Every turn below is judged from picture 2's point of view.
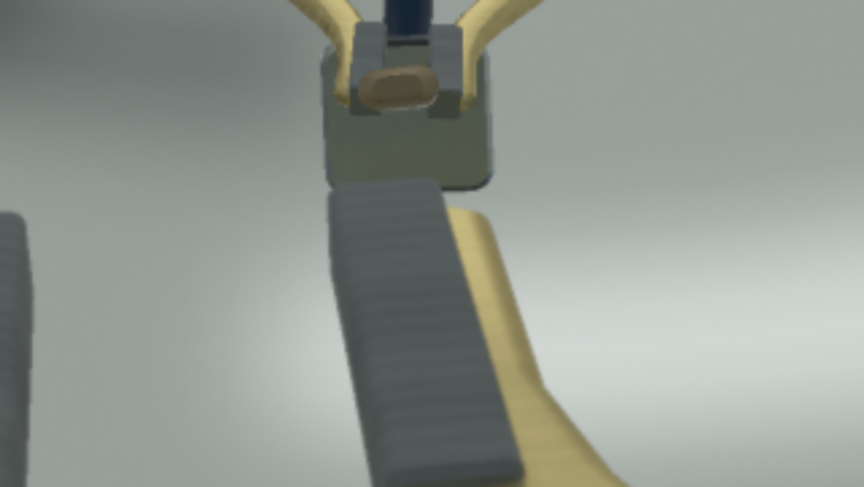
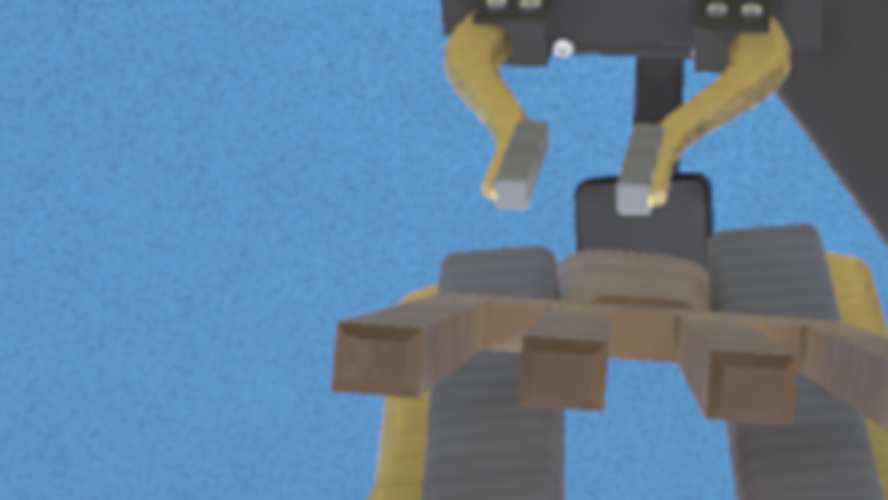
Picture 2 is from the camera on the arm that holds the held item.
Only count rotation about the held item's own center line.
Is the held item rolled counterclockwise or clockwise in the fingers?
clockwise
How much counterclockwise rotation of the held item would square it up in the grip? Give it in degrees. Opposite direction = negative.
9
